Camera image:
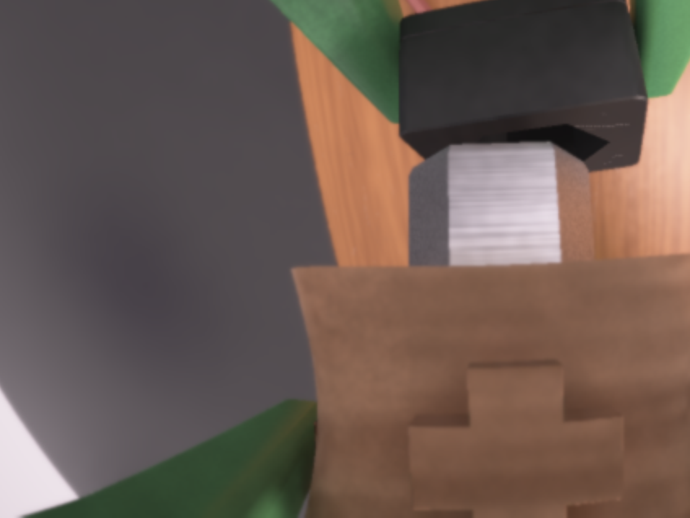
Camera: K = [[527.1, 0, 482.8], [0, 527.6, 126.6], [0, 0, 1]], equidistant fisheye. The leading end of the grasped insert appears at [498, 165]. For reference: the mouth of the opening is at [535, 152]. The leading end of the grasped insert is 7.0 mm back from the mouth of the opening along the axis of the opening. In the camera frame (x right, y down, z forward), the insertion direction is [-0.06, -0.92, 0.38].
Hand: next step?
Tilt the grasped insert's back end 2° right and 3° towards the camera, pivoting on its tip. Roll it 13° counterclockwise, as seen from its back end. Shift the grasped insert 6.6 mm right and 15.9 mm away from the camera. Then slide it straight in.

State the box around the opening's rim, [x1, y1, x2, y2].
[464, 125, 605, 174]

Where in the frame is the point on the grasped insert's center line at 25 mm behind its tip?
[504, 321]

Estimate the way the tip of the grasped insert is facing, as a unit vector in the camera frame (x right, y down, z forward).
[-0.03, -0.95, 0.32]

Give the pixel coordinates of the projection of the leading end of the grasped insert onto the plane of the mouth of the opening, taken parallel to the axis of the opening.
[495, 125]

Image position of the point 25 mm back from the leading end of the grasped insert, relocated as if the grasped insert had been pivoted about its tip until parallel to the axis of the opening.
[510, 321]

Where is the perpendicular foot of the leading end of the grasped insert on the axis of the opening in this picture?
[538, 187]
